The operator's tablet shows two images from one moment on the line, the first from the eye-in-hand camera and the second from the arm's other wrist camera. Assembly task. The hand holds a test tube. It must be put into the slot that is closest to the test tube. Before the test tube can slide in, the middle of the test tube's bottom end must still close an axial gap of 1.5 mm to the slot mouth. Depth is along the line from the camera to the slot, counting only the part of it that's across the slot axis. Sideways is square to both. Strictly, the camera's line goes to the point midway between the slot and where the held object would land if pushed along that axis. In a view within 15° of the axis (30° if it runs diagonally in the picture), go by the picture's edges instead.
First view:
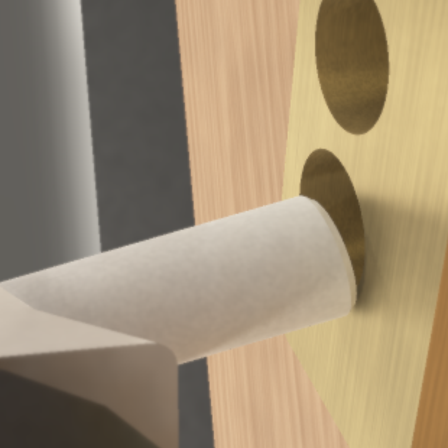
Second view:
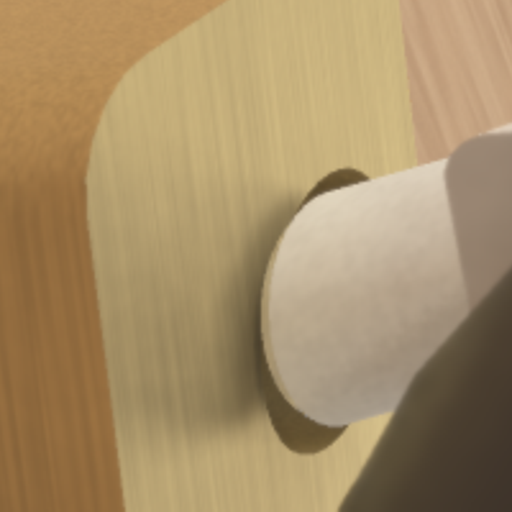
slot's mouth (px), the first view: [329, 221]
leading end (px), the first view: [328, 252]
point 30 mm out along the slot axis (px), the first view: [80, 242]
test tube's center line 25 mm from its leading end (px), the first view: [122, 312]
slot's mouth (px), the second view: [332, 306]
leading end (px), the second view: [325, 309]
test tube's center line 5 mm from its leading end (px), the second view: [399, 288]
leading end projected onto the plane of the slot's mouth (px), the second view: [301, 311]
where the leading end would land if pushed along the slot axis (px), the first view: [341, 251]
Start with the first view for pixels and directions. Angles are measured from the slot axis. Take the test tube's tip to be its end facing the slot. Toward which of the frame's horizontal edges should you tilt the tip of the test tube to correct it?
Toward the bottom edge
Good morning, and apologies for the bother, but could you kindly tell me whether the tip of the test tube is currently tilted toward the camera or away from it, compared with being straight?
Toward
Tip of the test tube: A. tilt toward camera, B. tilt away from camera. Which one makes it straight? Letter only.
B
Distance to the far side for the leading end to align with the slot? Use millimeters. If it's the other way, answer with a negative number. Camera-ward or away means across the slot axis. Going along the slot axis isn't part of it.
1.9
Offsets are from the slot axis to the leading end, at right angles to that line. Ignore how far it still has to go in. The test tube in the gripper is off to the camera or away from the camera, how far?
To the camera, 1.9 mm.
